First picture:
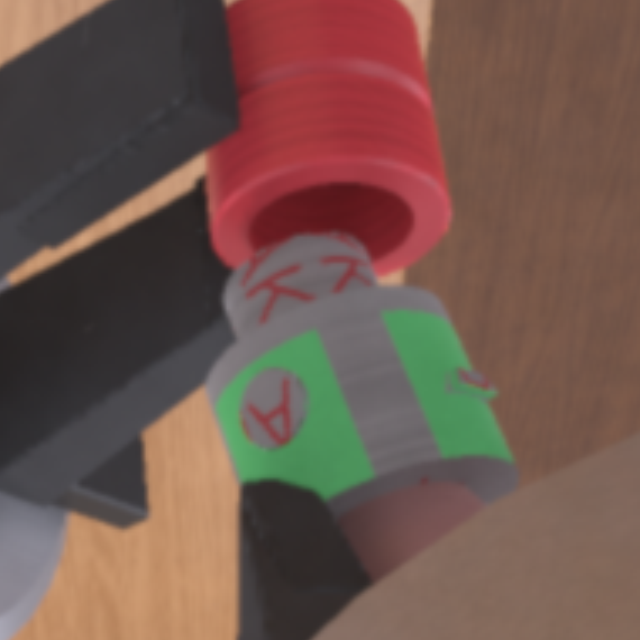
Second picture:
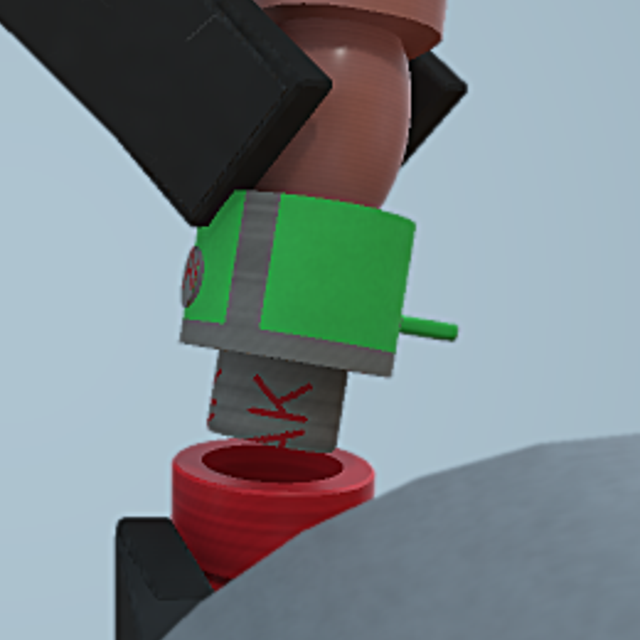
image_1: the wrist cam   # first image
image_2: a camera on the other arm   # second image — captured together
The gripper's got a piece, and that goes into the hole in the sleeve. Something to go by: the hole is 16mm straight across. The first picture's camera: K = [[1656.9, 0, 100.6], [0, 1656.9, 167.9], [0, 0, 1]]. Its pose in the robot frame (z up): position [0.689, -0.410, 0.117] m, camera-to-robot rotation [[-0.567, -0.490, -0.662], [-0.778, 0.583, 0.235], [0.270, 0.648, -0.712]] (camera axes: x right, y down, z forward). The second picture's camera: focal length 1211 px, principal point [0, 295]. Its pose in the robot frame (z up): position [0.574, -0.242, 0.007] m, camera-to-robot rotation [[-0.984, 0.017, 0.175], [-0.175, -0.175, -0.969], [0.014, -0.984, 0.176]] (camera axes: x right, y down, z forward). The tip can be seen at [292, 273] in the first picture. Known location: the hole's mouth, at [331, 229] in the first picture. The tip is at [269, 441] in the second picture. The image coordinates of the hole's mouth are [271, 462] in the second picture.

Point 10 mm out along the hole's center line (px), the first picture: [343, 319]
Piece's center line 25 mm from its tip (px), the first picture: [387, 509]
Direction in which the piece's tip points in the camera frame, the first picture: [-0.27, -0.79, 0.55]
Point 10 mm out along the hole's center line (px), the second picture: [274, 377]
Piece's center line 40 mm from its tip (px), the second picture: [327, 89]
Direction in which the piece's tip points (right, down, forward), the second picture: [-0.17, 0.99, -0.02]
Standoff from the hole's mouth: 4 mm
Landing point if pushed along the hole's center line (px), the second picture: [268, 473]
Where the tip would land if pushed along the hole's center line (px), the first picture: [289, 241]

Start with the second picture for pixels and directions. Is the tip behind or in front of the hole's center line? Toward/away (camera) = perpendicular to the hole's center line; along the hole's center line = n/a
In front

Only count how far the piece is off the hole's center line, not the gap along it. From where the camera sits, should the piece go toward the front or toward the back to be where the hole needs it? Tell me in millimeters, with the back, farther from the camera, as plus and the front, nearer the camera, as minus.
+4 mm

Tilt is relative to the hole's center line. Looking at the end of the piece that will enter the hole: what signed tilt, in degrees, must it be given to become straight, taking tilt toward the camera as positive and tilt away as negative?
-12°

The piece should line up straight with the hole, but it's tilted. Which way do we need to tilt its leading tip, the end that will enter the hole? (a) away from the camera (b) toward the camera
a

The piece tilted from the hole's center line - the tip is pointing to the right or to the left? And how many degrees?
Left, 7°

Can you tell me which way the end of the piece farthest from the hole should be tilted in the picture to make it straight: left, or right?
Left

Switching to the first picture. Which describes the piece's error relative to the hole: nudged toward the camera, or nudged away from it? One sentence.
It's nudged away from the camera.

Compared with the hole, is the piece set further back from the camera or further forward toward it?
Further back
